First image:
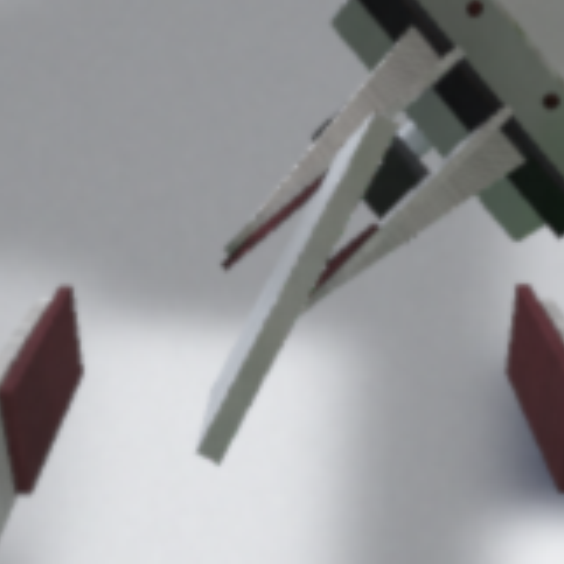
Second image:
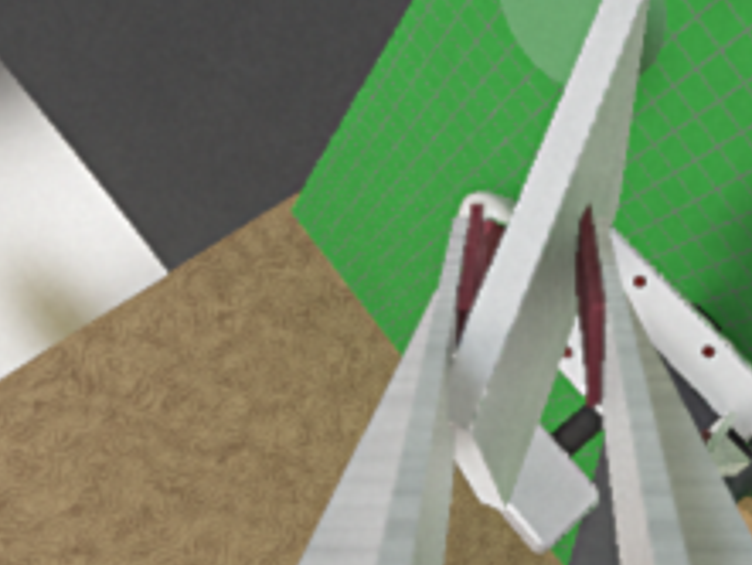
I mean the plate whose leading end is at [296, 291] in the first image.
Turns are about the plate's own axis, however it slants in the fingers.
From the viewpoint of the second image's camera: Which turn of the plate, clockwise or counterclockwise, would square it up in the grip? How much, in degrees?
counterclockwise, 21 degrees
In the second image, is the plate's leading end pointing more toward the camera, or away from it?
away
